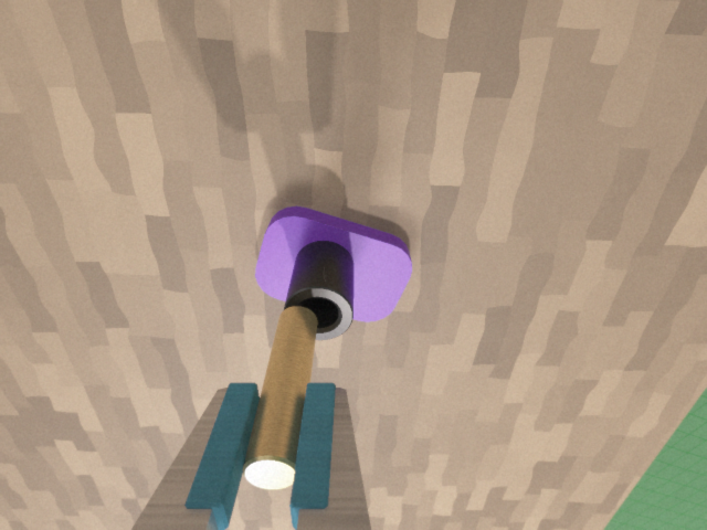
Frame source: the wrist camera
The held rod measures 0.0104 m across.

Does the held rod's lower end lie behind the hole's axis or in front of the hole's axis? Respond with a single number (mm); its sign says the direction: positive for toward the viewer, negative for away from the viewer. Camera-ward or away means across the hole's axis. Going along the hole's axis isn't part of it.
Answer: -1.4

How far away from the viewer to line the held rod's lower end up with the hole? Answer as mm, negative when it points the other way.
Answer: -1.4

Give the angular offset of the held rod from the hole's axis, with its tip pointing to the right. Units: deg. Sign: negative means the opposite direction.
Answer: 0

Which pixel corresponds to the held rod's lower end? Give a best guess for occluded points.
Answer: (298, 319)

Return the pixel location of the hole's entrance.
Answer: (318, 315)

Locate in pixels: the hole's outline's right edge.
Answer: (338, 318)

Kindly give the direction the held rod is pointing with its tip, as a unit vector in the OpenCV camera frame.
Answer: [0.00, -0.53, 0.85]

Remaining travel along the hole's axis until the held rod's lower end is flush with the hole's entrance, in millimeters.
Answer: 1.3 mm

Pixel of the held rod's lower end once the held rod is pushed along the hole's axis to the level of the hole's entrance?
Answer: (299, 316)

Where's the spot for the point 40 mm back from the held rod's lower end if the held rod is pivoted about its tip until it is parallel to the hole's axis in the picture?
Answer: (272, 461)

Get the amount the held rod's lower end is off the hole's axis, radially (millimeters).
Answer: 5.3 mm
